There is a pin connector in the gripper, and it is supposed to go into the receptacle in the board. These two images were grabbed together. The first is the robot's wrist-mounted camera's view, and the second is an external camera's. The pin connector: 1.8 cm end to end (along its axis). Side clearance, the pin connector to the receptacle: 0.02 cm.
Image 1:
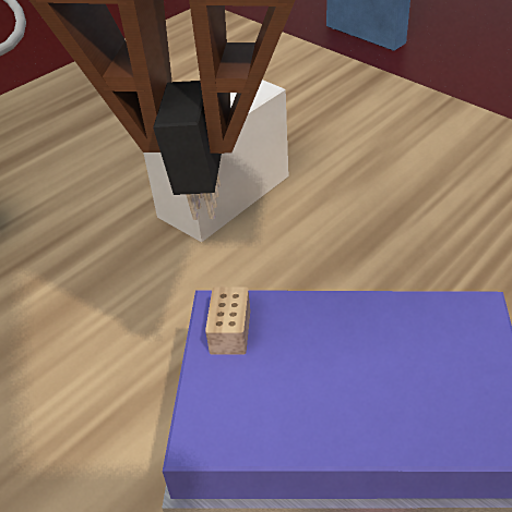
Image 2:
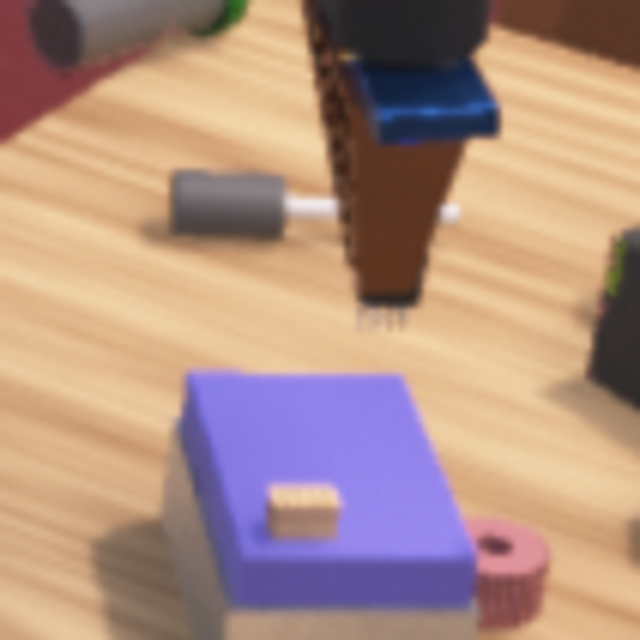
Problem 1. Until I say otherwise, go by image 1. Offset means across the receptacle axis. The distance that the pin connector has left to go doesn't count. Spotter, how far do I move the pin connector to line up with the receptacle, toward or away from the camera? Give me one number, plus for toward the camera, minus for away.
-9.7 mm
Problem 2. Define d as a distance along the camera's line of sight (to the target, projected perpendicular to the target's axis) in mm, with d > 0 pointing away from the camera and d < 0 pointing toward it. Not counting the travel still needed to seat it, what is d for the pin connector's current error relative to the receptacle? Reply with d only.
-9.7
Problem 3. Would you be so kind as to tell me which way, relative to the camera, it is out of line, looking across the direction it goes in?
Toward the camera
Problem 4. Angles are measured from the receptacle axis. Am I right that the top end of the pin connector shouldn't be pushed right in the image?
No
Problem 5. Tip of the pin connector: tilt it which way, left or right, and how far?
5° to the left
